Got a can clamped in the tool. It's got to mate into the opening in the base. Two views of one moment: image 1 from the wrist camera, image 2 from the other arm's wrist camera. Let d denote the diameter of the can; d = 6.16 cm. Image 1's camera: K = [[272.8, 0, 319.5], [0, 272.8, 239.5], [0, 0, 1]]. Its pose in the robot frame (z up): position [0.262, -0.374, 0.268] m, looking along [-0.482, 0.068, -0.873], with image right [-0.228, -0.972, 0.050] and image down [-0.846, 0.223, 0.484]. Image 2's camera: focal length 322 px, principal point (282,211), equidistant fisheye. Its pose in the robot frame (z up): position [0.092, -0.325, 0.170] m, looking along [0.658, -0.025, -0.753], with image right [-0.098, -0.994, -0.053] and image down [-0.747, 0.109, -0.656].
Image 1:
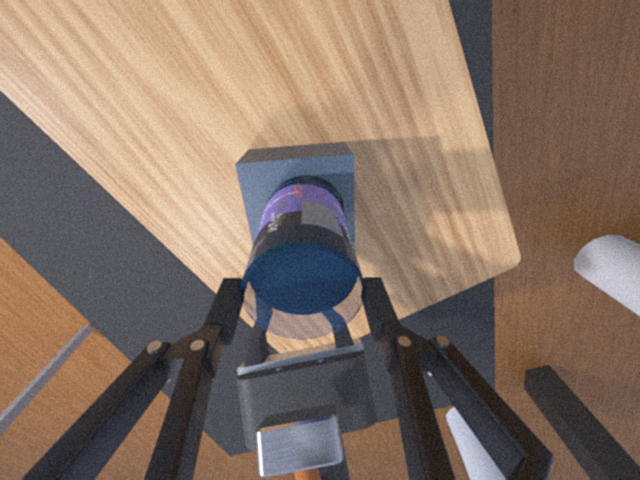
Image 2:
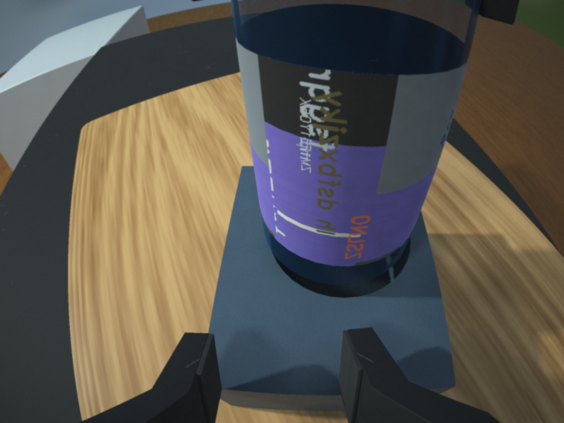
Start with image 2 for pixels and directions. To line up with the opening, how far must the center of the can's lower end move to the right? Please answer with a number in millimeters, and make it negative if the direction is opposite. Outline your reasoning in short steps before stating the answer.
Leading end at (336,222), opening at (341,232)
Gap along the axis ≈ 6.5 mm
Pushed straight in, it lands at (335,231)
Its miss has a component of 5.9 px to the left
Scale that way ≈ 2.27 px/mm
Offset = 5.9 / 2.27 = 2.6 mm
Answer: 2.6
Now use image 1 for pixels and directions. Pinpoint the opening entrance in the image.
(306,212)
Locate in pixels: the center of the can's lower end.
(303,215)
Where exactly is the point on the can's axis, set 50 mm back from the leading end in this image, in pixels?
(303,245)
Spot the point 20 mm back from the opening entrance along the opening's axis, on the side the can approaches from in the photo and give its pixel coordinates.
(307,222)
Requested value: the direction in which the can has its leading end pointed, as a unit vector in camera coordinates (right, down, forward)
[-0.05, -0.48, 0.87]
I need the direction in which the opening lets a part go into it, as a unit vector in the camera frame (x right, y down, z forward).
[-0.05, -0.48, 0.87]
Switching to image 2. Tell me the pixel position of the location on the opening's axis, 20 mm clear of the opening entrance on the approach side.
(345,201)
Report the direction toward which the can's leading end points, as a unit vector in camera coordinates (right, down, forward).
[0.05, 0.66, 0.75]
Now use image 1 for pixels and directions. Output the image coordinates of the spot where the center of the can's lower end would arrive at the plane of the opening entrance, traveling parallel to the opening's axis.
(303,211)
